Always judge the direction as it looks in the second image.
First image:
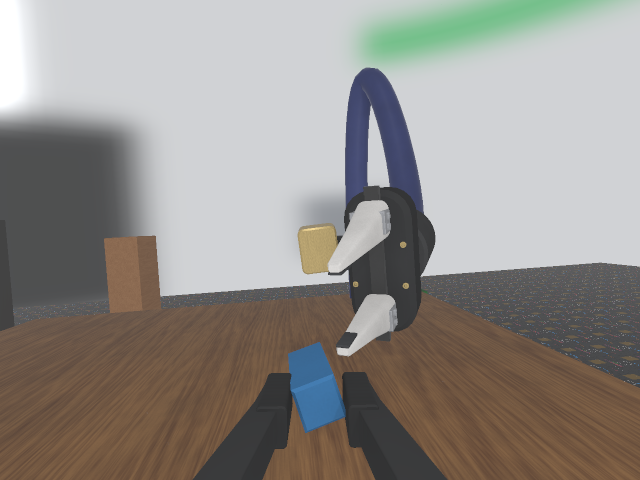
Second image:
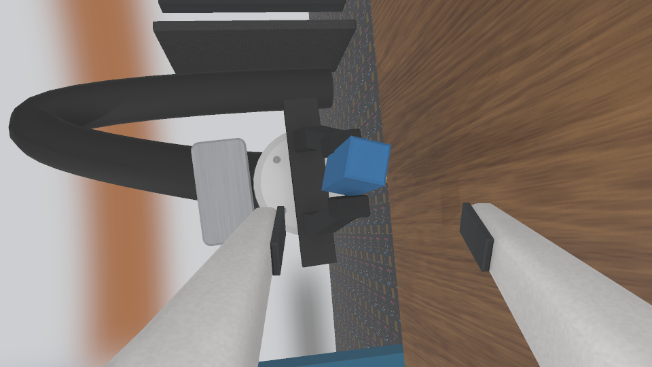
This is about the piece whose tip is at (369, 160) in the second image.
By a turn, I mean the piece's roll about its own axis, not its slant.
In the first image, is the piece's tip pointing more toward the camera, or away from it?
away
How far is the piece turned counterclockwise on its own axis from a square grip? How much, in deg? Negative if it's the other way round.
-18
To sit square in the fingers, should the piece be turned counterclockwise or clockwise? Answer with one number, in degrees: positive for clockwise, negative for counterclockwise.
-18
